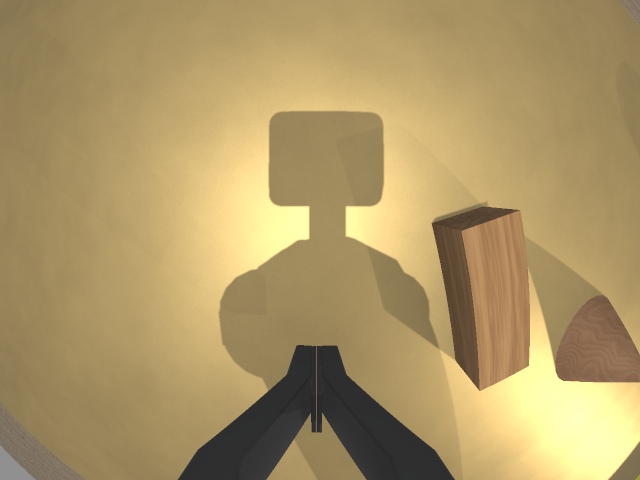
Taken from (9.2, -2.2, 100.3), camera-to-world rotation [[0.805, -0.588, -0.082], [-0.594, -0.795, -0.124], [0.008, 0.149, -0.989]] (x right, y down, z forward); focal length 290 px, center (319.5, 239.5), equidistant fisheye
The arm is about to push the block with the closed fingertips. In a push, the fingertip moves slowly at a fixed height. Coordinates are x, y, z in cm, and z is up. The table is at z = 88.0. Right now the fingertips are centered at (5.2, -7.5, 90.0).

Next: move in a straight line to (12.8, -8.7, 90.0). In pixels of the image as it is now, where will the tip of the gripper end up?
(481, 278)

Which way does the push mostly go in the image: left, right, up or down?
right

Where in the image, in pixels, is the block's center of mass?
(486, 298)

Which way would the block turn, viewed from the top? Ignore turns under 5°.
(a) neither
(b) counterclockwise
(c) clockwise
c

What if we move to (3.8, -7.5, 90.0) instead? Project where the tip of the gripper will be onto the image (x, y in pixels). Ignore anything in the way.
(289, 380)

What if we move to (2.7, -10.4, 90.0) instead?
(311, 428)

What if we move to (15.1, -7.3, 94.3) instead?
(582, 232)

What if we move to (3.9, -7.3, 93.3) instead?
(281, 431)
